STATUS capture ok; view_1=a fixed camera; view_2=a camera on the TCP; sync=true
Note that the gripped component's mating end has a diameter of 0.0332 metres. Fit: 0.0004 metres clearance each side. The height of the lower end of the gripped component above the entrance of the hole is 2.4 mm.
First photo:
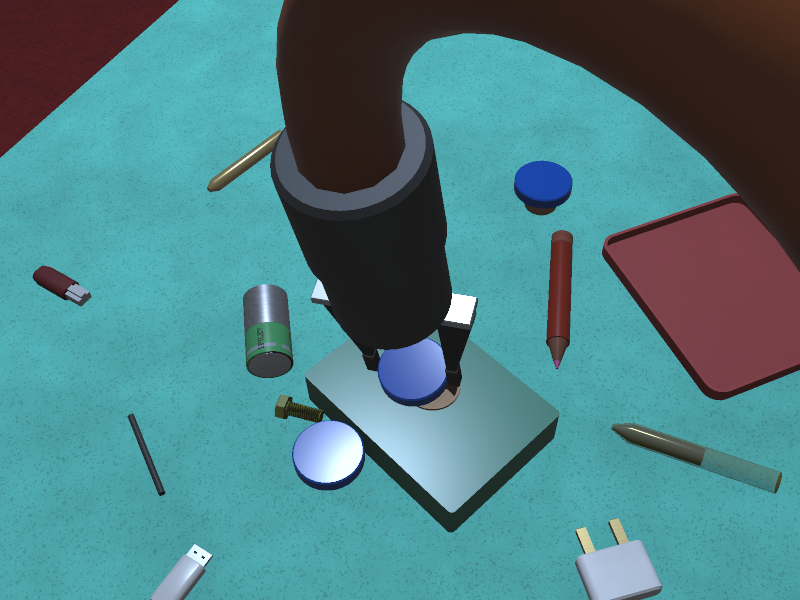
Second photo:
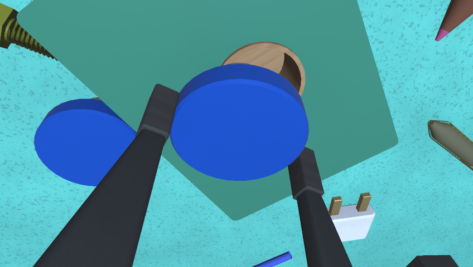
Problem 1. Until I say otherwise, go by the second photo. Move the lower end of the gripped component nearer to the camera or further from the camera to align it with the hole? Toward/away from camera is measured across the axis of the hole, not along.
further
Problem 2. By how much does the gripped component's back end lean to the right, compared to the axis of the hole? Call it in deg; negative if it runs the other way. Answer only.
-9
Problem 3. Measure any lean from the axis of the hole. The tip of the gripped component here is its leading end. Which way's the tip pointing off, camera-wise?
Toward the camera.
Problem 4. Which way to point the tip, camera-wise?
Away from the camera.
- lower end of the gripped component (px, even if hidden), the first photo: [418, 385]
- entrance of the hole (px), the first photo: [432, 384]
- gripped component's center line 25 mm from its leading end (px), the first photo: [413, 369]
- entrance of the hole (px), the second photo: [260, 87]
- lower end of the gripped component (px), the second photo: [238, 91]
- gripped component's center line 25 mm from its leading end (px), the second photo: [238, 134]
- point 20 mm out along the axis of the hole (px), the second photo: [271, 114]
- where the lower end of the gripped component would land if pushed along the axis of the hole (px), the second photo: [238, 88]
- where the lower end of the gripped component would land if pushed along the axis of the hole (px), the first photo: [418, 387]
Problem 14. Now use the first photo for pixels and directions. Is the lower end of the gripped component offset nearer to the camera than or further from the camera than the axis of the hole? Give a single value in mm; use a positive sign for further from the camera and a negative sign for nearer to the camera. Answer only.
-2
